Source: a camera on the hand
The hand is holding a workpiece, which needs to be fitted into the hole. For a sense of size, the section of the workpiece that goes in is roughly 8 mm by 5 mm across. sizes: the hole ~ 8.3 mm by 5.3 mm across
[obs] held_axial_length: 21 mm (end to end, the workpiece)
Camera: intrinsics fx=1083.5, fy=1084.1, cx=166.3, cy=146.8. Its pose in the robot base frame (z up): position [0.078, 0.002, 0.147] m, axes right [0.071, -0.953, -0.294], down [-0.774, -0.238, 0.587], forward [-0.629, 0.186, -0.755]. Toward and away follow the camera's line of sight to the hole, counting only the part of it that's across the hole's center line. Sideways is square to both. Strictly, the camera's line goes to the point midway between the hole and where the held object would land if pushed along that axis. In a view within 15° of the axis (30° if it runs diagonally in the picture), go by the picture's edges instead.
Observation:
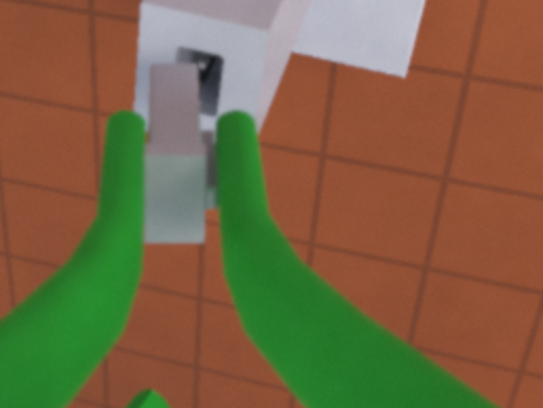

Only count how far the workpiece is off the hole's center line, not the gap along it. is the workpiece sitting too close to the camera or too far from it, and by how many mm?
too far from the camera, 1 mm
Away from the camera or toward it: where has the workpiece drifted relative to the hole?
Away from it
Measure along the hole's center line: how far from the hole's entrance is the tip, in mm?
3 mm
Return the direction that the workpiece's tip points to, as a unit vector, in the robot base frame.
[-0.17, 0.28, -0.95]
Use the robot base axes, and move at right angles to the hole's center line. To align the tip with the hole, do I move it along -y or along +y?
-y
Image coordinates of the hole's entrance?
(197, 82)
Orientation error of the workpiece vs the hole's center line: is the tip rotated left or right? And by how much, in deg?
13 deg left
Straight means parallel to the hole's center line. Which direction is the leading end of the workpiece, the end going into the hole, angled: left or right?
left
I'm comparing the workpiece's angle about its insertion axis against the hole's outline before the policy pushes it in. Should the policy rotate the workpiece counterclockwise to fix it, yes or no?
No.
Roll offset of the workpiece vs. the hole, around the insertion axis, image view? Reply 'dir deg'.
ccw 6
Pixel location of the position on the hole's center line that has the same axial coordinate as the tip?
(190, 96)
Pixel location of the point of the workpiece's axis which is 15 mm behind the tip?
(174, 166)
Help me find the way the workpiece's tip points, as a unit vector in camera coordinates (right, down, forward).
[0.00, -0.49, 0.87]
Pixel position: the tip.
(173, 95)
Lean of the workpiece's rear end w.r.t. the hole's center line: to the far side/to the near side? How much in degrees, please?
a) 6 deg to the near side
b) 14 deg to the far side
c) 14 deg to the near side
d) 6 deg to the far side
c
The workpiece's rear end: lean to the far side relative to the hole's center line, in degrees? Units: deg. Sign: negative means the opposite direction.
-14
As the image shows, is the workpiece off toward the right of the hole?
No
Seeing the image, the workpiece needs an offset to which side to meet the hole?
The right
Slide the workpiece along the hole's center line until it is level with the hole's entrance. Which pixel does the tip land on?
(180, 82)
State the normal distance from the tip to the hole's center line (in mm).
2
